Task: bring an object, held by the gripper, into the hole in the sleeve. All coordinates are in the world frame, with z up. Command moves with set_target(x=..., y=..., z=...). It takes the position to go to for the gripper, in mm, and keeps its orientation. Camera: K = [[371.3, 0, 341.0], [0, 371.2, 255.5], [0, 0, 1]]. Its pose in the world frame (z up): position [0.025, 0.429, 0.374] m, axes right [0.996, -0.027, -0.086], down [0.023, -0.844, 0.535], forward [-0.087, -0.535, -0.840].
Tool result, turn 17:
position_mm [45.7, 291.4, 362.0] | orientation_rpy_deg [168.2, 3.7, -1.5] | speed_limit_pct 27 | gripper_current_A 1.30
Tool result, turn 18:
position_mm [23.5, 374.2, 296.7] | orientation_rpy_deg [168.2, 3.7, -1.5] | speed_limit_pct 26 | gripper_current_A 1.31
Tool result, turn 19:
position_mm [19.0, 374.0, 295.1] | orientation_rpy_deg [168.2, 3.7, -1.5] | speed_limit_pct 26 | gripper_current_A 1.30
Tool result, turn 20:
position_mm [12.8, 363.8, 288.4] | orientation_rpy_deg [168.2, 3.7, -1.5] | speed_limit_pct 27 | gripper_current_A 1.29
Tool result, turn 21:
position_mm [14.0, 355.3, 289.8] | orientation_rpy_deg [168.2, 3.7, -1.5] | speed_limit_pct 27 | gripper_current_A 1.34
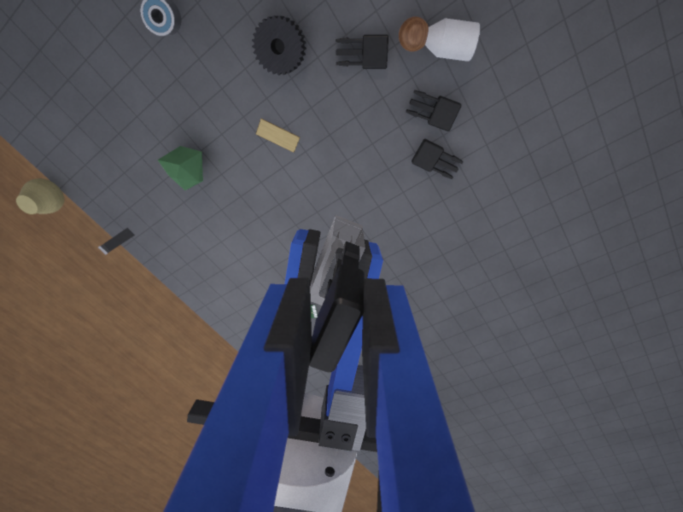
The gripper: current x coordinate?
14.0

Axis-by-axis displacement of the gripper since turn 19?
[-5.0, -18.7, -5.3]

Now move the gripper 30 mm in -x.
set_target(x=-16.0, y=355.3, z=289.8)

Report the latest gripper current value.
1.34 A
